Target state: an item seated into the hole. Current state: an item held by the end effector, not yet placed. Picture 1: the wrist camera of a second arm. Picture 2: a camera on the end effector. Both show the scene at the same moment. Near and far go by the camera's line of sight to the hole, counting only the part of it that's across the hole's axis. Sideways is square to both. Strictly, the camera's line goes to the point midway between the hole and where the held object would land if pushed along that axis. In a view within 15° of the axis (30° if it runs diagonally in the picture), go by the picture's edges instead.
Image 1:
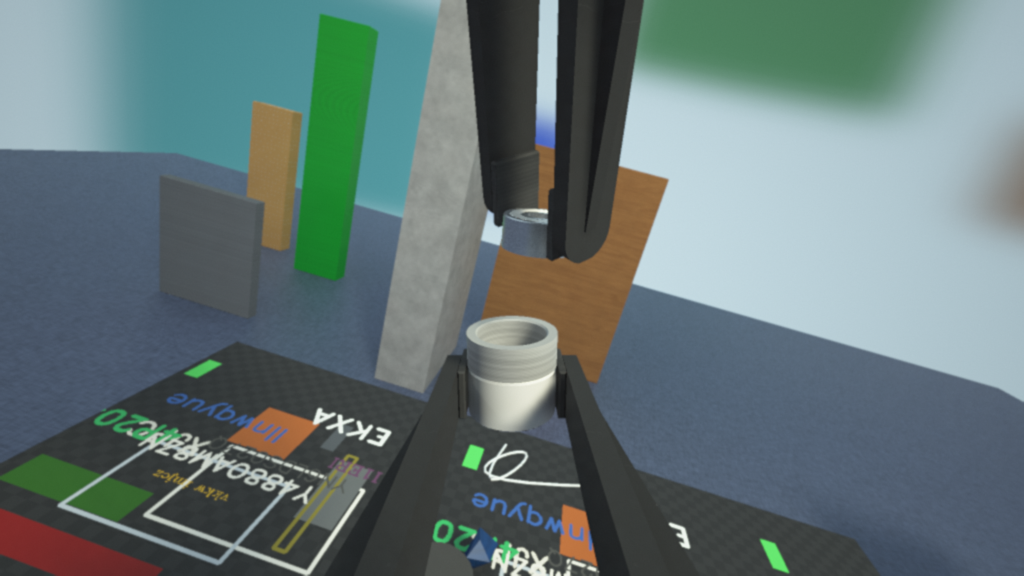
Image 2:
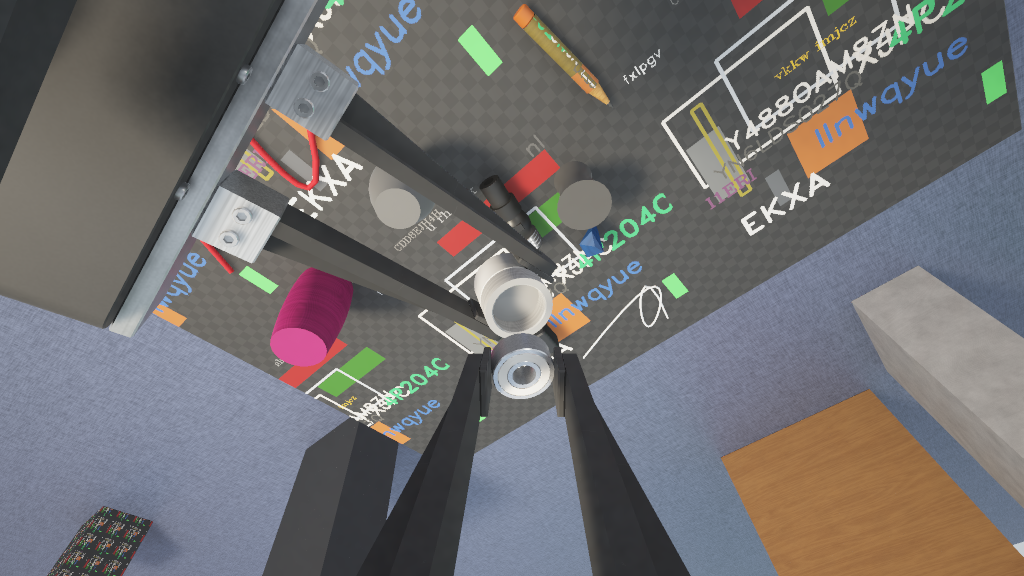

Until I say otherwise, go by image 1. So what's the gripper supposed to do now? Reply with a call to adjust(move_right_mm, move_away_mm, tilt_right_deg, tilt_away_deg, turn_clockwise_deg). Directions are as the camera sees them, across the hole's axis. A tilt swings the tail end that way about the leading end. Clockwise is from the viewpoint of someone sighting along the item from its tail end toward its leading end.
adjust(-6.7, 2.7, -5, 4, 0)
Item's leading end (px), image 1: [537, 247]
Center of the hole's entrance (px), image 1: [511, 331]
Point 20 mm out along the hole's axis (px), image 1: [511, 260]
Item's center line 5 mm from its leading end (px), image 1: [539, 228]
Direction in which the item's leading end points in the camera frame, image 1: [-0.08, 0.93, 0.35]
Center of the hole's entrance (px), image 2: [519, 309]
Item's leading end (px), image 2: [520, 358]
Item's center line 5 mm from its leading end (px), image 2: [522, 368]
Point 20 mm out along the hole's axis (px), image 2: [536, 339]
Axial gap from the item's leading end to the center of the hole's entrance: 24 mm
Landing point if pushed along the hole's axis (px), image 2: [502, 320]
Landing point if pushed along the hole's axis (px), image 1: [536, 335]
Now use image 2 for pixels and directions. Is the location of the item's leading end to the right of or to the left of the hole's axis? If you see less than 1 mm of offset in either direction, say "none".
Left
